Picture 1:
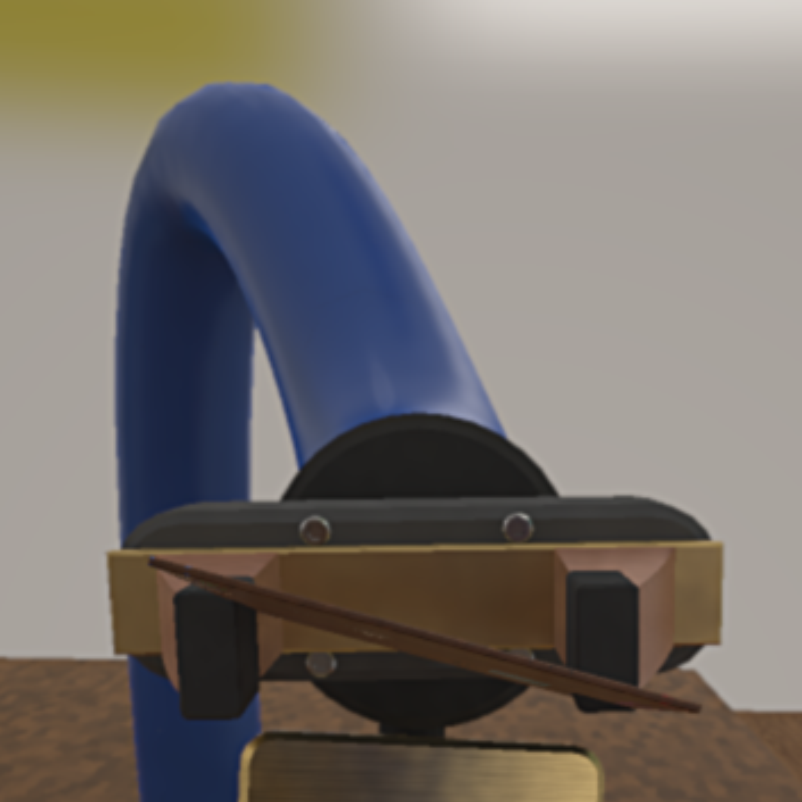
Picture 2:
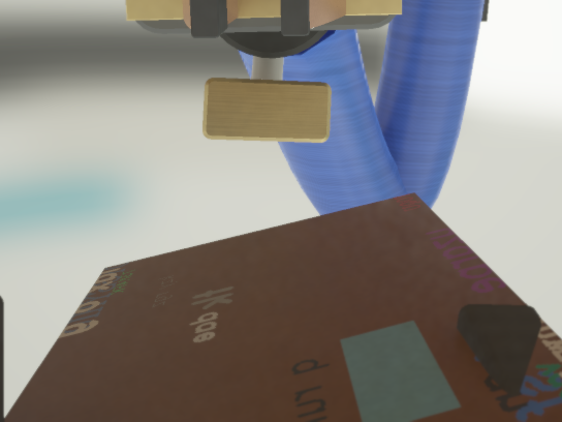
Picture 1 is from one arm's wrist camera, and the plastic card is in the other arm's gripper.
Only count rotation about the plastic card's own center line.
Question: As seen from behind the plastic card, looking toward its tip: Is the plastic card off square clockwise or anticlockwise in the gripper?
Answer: anticlockwise
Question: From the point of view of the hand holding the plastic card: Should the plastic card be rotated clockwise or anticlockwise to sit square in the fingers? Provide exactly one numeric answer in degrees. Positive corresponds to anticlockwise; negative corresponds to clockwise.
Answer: -16
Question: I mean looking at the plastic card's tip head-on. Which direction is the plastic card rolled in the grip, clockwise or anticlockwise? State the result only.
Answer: clockwise
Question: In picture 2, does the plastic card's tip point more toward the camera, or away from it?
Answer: away
